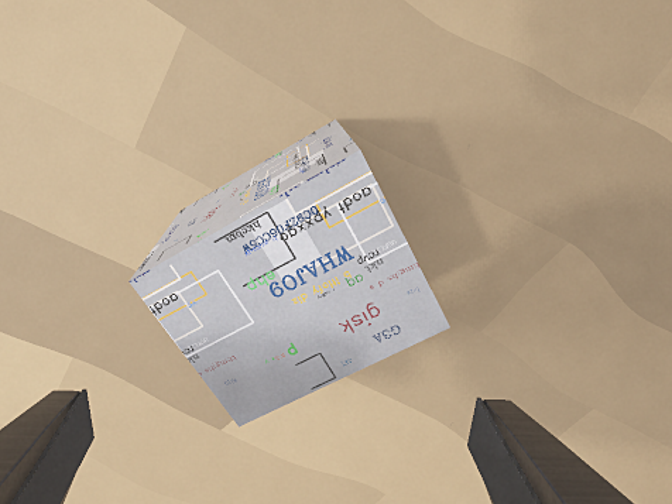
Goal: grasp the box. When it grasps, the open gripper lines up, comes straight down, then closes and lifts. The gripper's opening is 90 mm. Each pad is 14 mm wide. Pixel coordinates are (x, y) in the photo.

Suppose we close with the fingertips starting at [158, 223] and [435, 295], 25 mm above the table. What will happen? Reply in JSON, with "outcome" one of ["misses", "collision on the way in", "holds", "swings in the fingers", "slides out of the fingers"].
{"outcome": "holds"}
